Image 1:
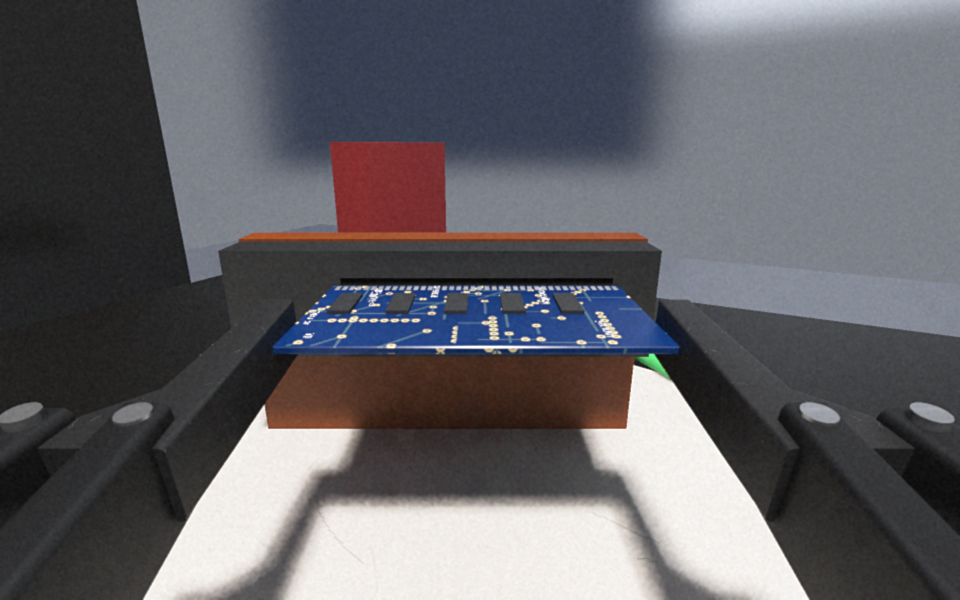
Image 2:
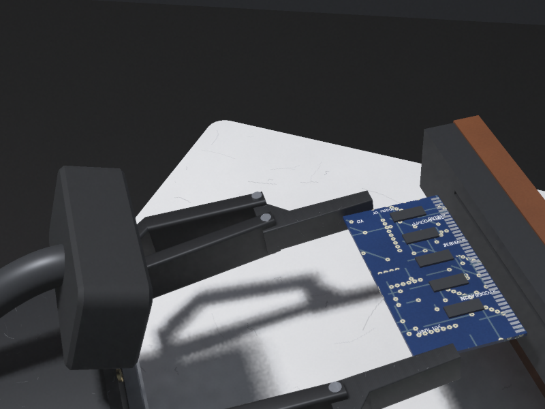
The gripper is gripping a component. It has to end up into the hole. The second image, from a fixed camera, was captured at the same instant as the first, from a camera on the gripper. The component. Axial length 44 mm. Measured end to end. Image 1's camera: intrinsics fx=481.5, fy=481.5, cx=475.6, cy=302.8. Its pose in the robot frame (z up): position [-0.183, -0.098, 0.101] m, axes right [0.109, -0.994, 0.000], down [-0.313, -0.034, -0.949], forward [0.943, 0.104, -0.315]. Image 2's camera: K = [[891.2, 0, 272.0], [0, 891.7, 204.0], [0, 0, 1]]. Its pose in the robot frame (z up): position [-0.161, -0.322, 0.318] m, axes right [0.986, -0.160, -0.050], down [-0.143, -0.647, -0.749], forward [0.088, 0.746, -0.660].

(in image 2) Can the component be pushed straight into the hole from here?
Yes. It's lined up and straight, so push it straight in.
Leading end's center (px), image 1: (476, 288)
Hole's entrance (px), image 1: (476, 281)
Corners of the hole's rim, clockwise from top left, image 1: (343, 277), (609, 277), (608, 285), (344, 285)
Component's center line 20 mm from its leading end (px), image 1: (476, 311)
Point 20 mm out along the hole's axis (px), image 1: (476, 302)
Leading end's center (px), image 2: (478, 259)
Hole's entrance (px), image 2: (497, 255)
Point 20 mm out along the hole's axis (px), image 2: (450, 266)
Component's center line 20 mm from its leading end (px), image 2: (432, 270)
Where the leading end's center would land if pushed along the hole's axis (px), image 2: (496, 255)
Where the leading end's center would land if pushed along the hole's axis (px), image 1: (476, 281)
